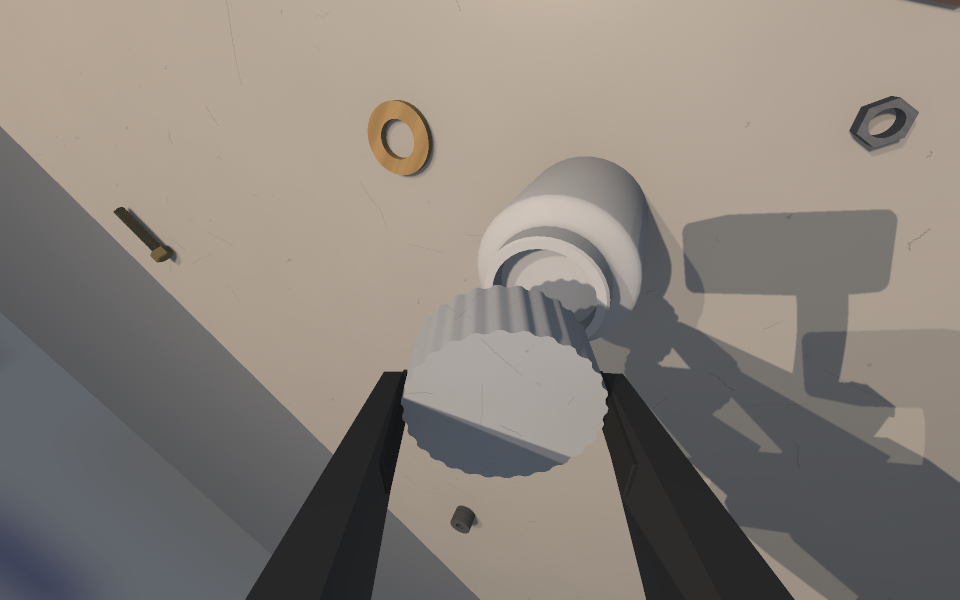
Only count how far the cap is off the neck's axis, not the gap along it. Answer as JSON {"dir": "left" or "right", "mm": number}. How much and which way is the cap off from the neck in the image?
{"dir": "left", "mm": 2.1}
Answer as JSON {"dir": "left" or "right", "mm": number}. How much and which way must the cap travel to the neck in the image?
{"dir": "right", "mm": 2.1}
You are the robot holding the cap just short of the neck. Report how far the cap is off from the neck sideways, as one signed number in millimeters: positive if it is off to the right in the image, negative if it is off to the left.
-2.1 mm
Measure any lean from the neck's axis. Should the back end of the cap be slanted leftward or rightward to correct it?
It should be slanted leftward.
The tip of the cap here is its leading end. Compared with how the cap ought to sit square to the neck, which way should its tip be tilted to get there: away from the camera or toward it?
Toward it
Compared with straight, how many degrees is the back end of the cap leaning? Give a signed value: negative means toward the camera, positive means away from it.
-7°
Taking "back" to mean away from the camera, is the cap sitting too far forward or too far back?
too far back
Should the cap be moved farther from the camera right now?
No
